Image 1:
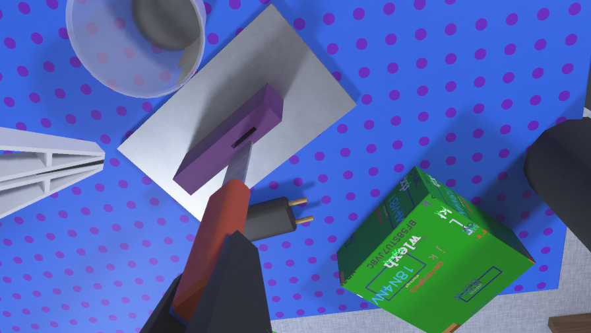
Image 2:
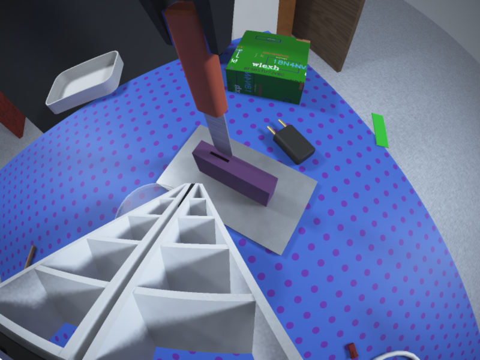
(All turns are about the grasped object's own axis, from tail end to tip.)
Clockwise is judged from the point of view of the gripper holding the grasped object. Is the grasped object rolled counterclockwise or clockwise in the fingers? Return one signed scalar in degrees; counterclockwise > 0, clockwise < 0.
0
